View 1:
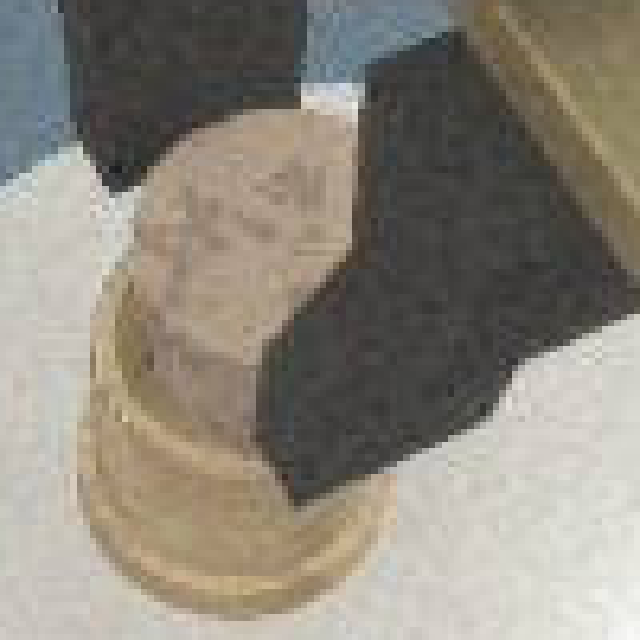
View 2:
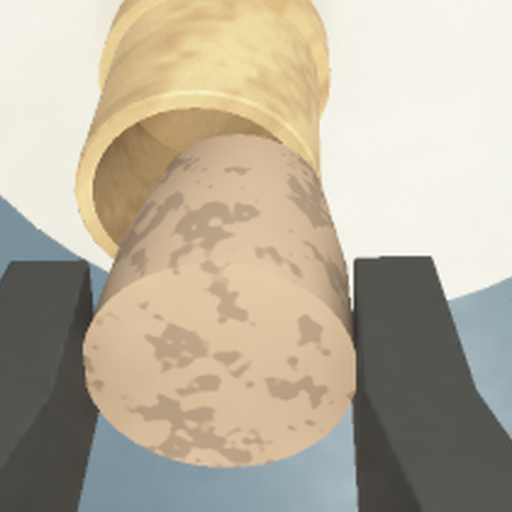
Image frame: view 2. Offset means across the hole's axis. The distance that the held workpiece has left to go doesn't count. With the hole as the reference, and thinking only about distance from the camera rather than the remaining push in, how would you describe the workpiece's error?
Closer to the camera than the target

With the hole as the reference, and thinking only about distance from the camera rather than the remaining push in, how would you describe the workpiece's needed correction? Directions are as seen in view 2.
Further from the camera

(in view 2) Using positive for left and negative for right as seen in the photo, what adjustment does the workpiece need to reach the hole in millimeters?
+6 mm

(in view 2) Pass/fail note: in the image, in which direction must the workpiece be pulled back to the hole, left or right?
Left

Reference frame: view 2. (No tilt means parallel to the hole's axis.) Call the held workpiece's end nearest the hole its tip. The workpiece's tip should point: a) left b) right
a
